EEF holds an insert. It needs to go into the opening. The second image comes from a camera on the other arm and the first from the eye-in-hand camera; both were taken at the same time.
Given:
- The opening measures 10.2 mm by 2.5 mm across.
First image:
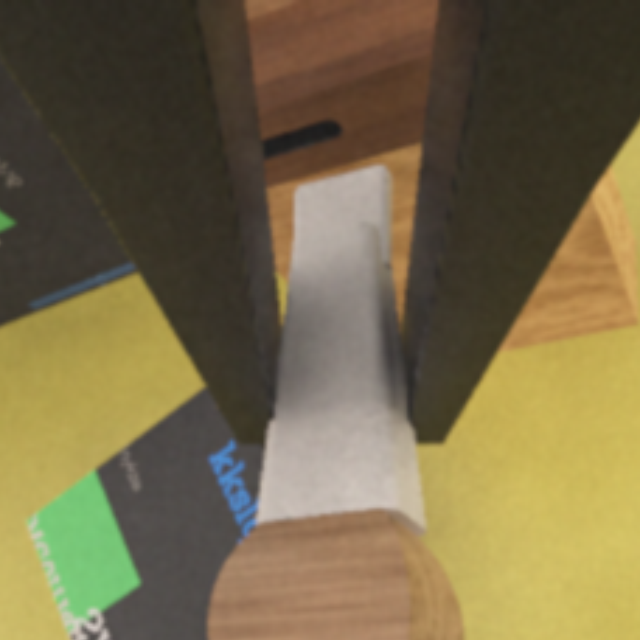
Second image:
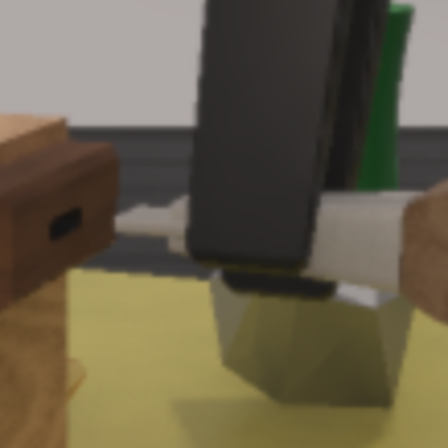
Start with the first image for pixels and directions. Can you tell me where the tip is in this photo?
[342, 181]
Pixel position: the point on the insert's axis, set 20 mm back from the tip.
[341, 380]
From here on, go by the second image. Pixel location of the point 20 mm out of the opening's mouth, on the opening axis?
[228, 237]
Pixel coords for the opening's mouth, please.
[66, 223]
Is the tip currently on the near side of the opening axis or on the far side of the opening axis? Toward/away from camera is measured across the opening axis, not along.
far side
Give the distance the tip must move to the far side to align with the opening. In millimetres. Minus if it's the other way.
-5.3
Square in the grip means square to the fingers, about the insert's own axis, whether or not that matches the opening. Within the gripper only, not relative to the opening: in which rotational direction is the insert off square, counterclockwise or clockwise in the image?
Counterclockwise
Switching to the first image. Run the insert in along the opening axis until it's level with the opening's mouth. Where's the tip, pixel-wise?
[342, 125]
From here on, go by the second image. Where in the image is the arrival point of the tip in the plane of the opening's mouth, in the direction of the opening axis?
[82, 215]
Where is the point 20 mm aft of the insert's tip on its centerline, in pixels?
[289, 232]
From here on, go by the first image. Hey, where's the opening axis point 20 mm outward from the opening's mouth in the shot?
[290, 332]
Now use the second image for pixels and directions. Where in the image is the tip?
[127, 218]
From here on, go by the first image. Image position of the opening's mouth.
[292, 141]
